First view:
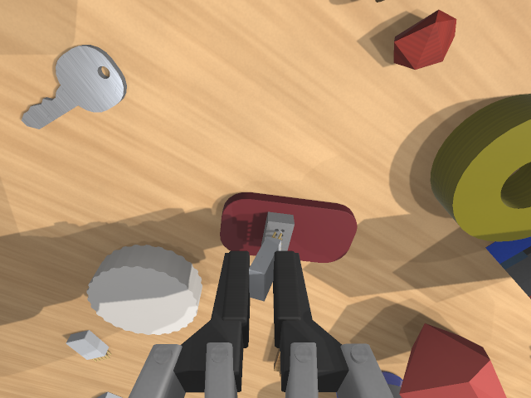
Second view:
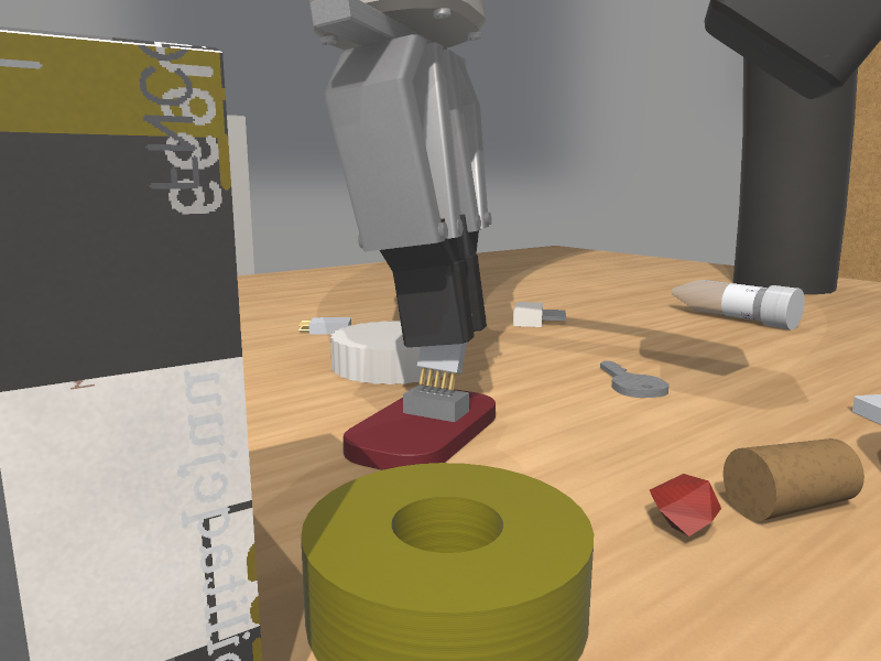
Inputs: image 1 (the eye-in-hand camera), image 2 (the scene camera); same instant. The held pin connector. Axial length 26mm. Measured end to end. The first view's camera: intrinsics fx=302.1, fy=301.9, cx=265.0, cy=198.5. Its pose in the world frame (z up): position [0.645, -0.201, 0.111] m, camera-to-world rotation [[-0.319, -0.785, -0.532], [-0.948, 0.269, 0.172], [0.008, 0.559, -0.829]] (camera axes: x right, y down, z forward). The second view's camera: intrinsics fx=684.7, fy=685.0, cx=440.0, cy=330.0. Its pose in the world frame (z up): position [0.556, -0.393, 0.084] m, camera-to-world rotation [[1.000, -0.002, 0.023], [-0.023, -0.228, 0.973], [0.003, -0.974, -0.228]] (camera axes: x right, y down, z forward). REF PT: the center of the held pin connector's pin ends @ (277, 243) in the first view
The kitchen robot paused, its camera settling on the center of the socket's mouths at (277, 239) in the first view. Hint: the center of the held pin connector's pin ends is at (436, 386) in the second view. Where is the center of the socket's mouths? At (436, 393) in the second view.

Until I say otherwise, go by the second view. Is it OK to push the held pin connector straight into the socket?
No. Tilt the held pin connector's rear end 10° to the left and 17° nearer to the camera, pivoting on its tip. Turn it 8° clockwise, as seen from its rear end. Then push it straight in.
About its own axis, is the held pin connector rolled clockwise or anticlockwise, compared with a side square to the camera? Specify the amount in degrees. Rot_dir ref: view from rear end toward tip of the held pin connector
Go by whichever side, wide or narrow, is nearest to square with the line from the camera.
16° clockwise
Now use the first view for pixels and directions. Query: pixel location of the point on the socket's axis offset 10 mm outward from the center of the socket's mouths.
(278, 256)
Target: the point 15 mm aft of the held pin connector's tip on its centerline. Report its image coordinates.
(266, 265)
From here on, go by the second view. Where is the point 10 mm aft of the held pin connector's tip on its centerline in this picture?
(441, 356)
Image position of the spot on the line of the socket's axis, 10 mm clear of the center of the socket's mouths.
(436, 364)
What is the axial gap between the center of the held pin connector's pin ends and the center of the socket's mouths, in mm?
2.2
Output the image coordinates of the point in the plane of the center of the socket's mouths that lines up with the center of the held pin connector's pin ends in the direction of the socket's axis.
(436, 393)
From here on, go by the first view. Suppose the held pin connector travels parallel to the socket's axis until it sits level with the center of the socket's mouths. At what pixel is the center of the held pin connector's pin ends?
(277, 239)
